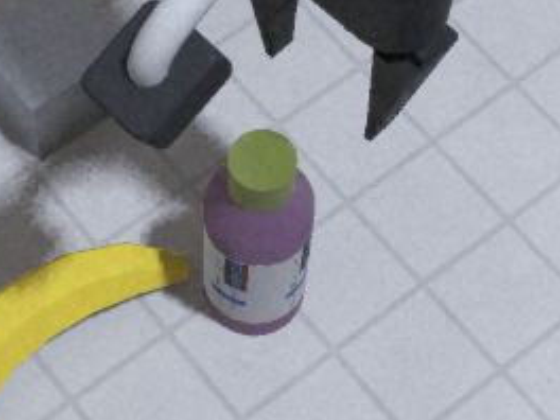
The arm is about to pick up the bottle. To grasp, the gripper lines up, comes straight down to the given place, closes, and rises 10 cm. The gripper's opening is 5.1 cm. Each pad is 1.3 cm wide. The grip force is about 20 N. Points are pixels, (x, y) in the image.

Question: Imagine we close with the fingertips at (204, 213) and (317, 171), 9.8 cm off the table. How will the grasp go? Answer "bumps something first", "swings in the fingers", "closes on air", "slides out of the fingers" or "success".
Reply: success
